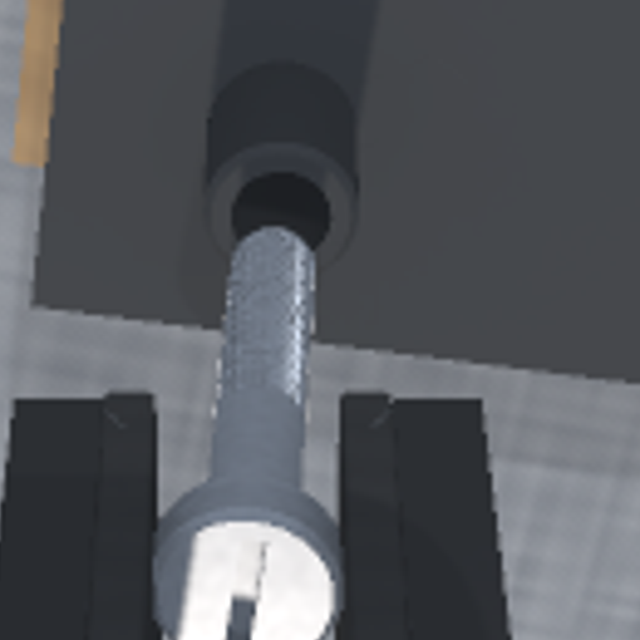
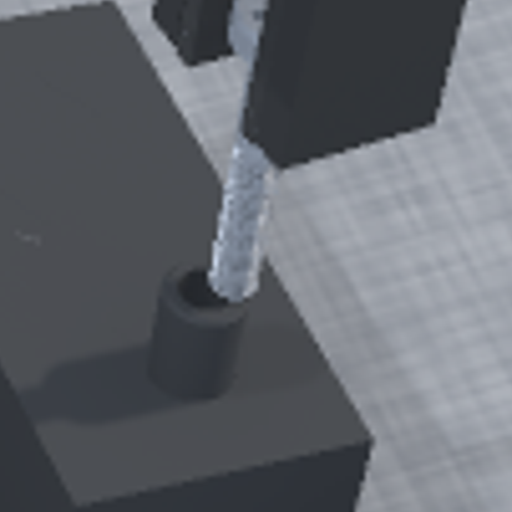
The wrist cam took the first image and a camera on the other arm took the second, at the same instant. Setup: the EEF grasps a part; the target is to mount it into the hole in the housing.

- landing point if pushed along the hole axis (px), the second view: [232, 284]
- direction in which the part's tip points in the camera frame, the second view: [-0.12, 0.56, 0.82]
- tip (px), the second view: [233, 282]
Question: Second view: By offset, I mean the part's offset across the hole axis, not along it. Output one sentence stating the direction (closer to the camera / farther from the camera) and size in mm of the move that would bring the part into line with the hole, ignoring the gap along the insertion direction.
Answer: Move it 1.2 mm closer to the camera.
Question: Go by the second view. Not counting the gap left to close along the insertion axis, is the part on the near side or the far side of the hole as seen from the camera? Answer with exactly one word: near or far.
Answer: far
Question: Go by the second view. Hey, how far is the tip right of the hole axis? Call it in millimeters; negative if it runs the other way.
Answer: 2.0
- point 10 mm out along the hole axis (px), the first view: [279, 324]
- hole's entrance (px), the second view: [206, 289]
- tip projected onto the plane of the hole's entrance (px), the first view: [273, 261]
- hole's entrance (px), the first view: [280, 217]
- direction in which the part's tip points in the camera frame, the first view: [0.05, -0.56, 0.83]
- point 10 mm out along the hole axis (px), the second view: [224, 196]
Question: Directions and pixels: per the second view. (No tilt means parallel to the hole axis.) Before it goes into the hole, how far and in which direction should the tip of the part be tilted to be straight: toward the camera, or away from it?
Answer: 3° toward the camera
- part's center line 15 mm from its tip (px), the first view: [260, 420]
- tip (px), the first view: [273, 263]
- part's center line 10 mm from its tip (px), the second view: [250, 192]
